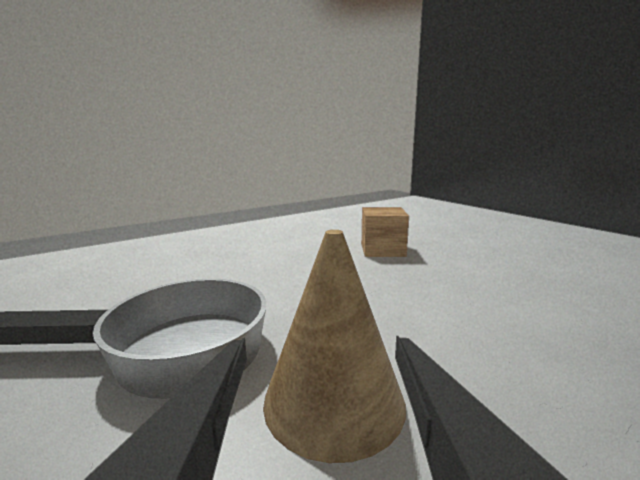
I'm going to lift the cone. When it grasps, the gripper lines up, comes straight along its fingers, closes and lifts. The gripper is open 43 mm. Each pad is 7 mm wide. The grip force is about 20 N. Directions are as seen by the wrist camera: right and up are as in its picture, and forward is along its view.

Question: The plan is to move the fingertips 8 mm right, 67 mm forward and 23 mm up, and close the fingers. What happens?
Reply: The fingers miss it, and close on air.

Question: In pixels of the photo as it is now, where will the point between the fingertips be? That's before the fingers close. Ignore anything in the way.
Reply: (337, 256)

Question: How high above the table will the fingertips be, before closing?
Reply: 94 mm
